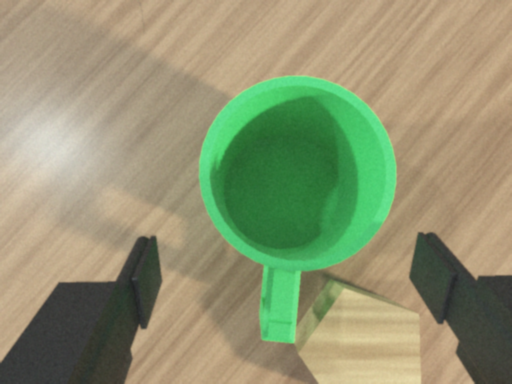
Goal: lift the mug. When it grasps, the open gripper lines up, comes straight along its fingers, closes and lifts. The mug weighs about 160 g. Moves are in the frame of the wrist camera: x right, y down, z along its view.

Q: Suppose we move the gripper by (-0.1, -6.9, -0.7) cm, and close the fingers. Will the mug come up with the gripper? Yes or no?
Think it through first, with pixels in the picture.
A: Open fingertips: (151, 54) and (419, 52)
Their height above the table: 8.6 cm
Way in: clear.
Between the pads: nothing. They close 0.6 cm short of it.
Answer: No

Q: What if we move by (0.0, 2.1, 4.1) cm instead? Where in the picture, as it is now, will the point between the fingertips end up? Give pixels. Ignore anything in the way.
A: (279, 286)

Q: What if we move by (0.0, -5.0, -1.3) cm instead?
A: (290, 105)
